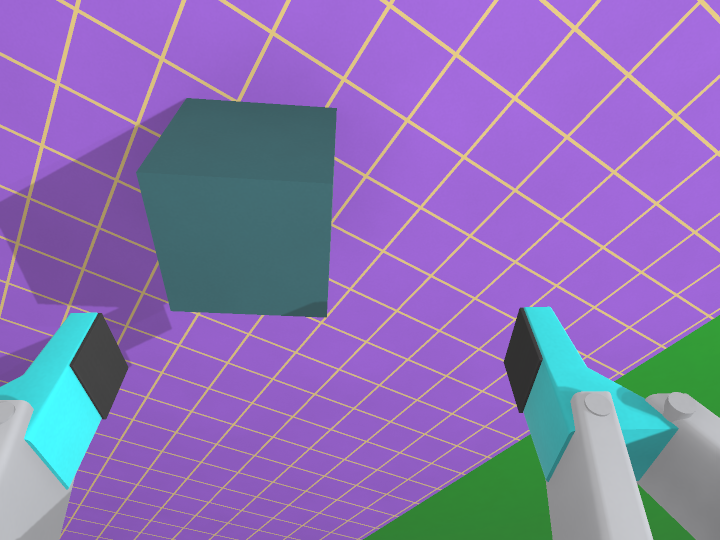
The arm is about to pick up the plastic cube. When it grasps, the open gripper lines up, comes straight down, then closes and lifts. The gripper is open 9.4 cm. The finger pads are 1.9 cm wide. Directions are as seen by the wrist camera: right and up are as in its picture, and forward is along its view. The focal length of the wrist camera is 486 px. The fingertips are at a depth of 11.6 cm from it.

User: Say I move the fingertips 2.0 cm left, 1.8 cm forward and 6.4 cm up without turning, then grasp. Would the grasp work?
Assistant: No

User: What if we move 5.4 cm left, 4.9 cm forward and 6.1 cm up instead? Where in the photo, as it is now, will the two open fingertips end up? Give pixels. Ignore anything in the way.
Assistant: [30, 140] and [308, 137]
